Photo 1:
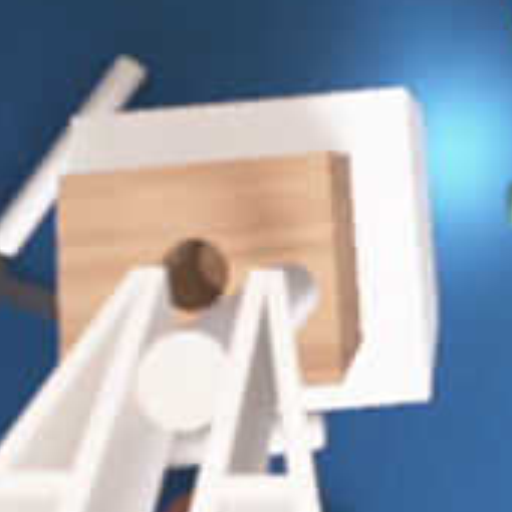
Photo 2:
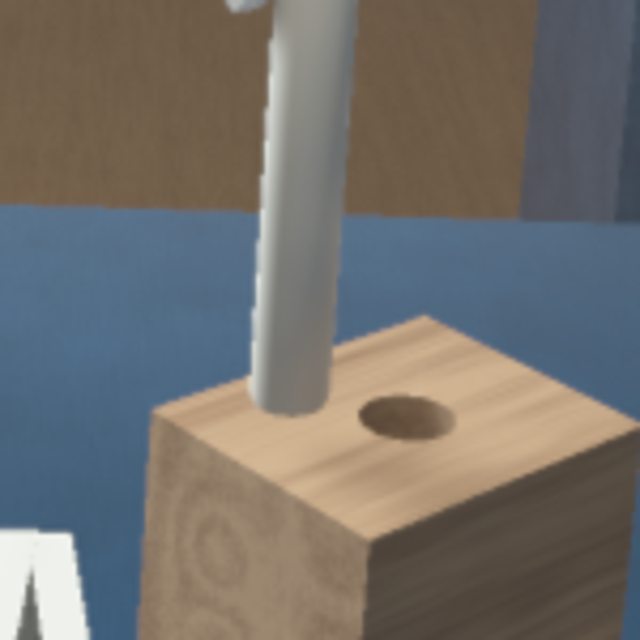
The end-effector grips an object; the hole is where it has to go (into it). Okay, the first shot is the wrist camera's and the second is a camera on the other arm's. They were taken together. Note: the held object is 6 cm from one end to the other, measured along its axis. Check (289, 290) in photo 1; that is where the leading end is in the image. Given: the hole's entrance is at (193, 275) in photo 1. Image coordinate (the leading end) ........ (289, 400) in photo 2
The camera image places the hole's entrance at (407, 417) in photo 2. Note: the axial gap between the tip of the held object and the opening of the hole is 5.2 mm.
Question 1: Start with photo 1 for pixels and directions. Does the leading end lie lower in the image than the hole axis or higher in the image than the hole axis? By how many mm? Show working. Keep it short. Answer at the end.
Leading end at (289, 290), hole at (193, 275)
Gap along the axis ≈ 5.2 mm
Pushed straight in, it lands at (294, 286)
Its miss has a component of 11.0 px down in the image
Scale that way ≈ 6.91 px/mm
Offset = 11.0 / 6.91 = 1.6 mm
Answer: lower, 1.6 mm
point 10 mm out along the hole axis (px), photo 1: (175, 283)
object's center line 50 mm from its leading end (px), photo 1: (210, 358)
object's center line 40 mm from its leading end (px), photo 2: (313, 36)
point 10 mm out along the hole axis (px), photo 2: (414, 332)
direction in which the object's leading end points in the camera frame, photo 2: [-0.08, 0.97, 0.22]
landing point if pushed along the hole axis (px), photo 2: (285, 446)
